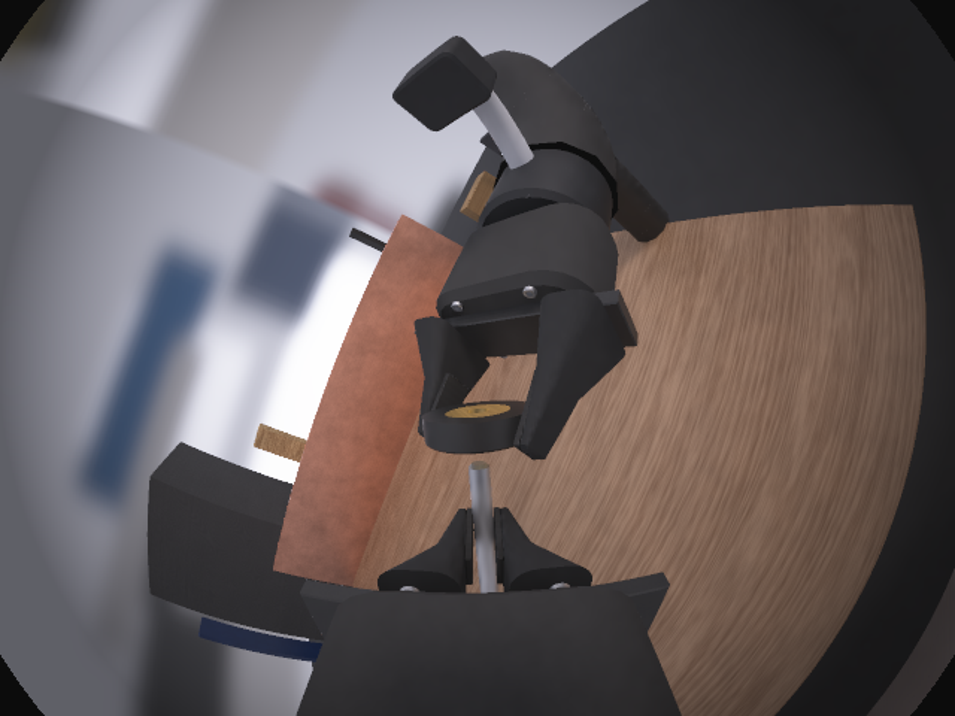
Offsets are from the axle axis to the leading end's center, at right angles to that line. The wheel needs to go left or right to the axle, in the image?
Left

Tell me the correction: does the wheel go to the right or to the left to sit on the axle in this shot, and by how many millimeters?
To the left, 1.4 millimeters

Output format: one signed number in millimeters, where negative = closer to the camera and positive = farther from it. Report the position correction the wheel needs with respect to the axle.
-2.8

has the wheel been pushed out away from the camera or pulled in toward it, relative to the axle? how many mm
pushed out away from the camera, 2.8 mm

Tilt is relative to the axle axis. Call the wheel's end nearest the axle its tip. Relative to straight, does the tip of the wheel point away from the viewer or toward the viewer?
away

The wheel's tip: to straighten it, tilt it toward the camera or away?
Toward, by 2°.

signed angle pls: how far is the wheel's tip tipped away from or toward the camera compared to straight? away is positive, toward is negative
+2°
